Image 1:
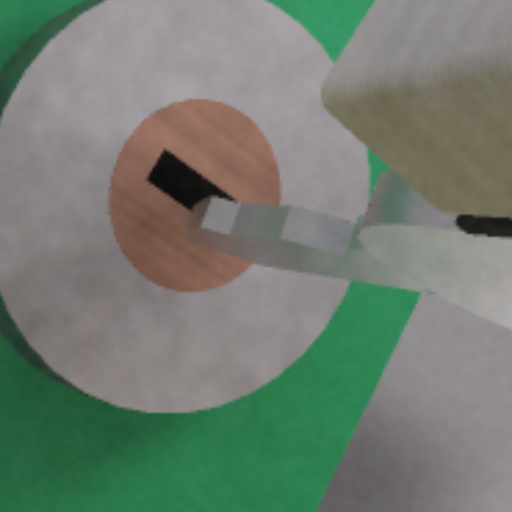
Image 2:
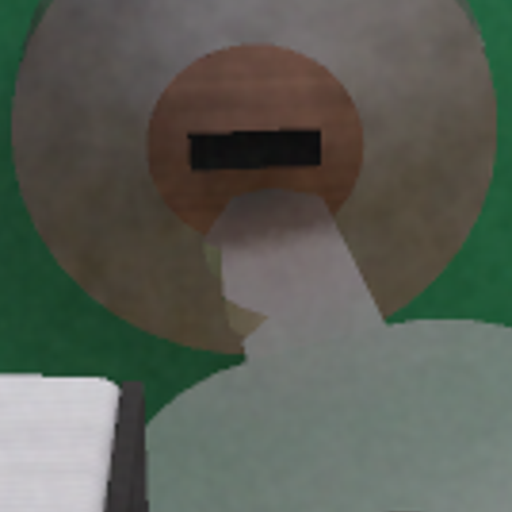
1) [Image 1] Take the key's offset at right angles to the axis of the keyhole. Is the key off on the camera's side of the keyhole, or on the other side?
the camera's side
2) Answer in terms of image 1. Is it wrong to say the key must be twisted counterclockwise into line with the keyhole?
Yes
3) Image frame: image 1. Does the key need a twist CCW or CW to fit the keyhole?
It needs an 8° twist CW.
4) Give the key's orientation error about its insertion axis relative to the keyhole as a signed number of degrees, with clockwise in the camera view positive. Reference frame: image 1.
-8°
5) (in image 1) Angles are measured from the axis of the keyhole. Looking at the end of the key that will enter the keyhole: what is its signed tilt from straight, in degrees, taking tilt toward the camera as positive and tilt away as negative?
10°
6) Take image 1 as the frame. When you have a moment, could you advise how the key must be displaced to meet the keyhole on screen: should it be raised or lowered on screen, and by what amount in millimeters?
Raised, 2.2 mm
